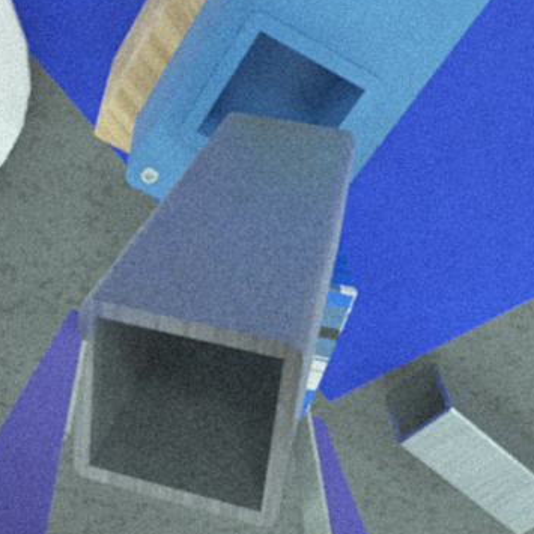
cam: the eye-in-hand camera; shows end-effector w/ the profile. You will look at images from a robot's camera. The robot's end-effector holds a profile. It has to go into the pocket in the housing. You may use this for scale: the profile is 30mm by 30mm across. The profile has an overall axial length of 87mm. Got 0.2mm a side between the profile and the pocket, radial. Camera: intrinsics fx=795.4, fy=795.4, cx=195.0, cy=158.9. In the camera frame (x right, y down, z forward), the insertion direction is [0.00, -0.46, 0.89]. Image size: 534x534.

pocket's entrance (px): (279, 111)
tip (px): (282, 181)
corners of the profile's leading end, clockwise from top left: (226, 110), (357, 131), (337, 251), (214, 227)
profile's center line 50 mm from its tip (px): (237, 284)
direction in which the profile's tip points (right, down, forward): [0.26, -0.34, 0.91]
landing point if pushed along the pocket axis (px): (275, 146)
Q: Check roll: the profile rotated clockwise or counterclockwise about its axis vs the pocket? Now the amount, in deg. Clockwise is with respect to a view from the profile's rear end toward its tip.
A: counterclockwise, 26°
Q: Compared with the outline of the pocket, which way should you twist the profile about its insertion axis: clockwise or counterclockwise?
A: Twist it clockwise.
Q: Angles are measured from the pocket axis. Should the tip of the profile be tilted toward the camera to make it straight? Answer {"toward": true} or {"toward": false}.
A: {"toward": true}
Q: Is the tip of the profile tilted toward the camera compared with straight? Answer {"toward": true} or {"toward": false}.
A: {"toward": false}
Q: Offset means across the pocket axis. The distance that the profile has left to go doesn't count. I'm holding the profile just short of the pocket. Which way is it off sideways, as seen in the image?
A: Left.
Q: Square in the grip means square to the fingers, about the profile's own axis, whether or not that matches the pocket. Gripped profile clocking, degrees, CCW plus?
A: +26°
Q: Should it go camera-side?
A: Yes.
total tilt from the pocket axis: 16°
